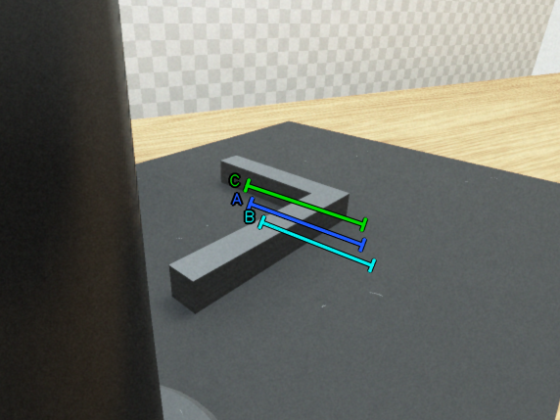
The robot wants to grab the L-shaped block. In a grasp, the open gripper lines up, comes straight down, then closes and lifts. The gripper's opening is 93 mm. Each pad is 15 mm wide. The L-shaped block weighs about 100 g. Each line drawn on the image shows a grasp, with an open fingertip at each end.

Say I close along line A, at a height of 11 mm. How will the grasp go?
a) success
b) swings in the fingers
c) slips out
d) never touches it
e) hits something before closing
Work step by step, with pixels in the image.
Open fingertips: [250, 203] and [362, 245]
Way in: clear.
The fingers overlap it by 11 mm from their tips.
Width at the pads: 21 mm
Once gripped, the pads press on it head-on.
Weight: about 100 g
Center of mass: [271, 212], 24 mm horizontally from the middle of where it's gripped
The pads can hold that.
Answer: a
